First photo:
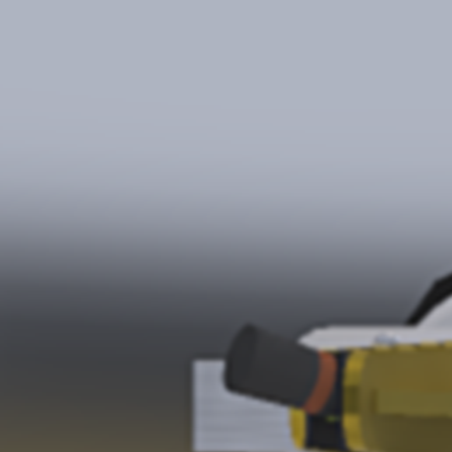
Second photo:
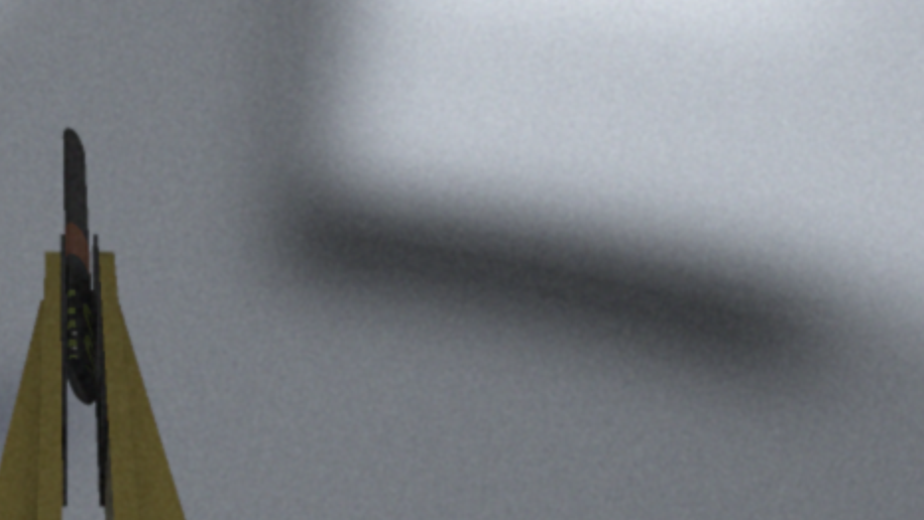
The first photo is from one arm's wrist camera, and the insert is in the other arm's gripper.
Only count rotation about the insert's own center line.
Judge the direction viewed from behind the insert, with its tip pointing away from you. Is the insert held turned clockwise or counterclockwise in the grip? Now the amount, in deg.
18° counterclockwise
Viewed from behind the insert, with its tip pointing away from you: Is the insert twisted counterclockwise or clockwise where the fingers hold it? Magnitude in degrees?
18° counterclockwise
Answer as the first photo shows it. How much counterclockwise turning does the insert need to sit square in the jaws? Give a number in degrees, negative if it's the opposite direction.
18
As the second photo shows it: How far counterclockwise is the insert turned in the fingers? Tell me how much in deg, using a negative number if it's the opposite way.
18
